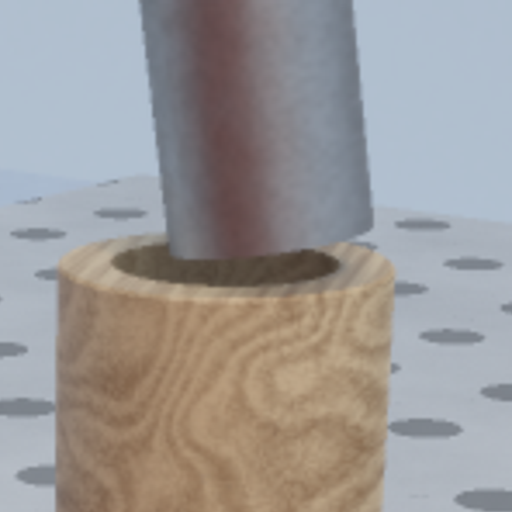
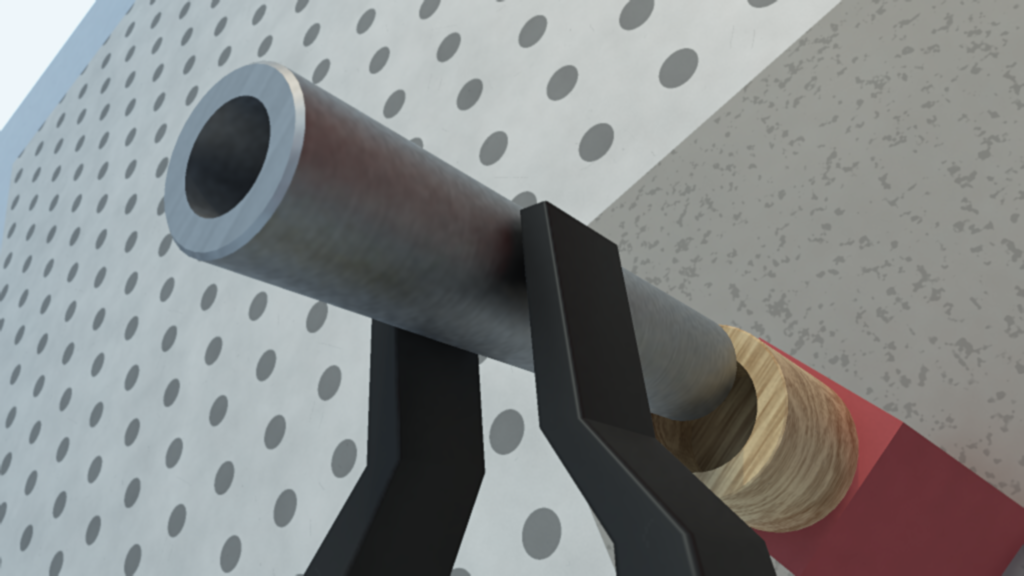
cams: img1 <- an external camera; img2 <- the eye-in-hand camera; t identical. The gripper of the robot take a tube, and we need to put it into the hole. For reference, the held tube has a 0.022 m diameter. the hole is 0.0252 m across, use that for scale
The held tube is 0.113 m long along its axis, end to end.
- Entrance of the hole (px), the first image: (225, 262)
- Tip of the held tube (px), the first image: (271, 239)
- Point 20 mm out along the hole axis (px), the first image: (231, 76)
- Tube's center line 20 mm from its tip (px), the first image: (250, 47)
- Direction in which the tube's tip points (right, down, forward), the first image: [0.14, 0.94, 0.32]
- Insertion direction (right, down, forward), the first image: [0.00, 0.92, 0.39]
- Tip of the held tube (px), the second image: (684, 367)
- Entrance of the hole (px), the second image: (699, 410)
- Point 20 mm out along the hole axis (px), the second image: (645, 383)
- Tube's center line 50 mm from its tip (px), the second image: (553, 306)
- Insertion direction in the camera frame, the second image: [0.65, 0.35, 0.68]
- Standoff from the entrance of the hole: 4.0 mm
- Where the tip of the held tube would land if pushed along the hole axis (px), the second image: (694, 372)
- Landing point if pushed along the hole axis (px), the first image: (269, 276)

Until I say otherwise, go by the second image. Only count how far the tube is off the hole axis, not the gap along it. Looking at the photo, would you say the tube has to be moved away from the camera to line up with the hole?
No

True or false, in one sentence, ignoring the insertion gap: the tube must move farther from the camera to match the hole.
False, it must not move farther from the camera.

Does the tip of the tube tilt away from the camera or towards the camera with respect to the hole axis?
Away

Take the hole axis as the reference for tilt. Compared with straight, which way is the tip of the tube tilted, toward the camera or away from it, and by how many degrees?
Away from the camera, 8°

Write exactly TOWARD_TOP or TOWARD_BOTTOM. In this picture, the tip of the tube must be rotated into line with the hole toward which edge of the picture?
TOWARD_BOTTOM

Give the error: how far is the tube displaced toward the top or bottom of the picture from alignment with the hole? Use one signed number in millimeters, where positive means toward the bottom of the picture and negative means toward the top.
-6.4 mm

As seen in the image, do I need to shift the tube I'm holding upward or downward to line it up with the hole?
downward

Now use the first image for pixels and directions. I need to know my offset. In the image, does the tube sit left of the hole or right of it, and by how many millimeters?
Right of it, 4.9 mm

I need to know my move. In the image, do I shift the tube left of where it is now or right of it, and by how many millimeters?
Left of it, 4.9 mm
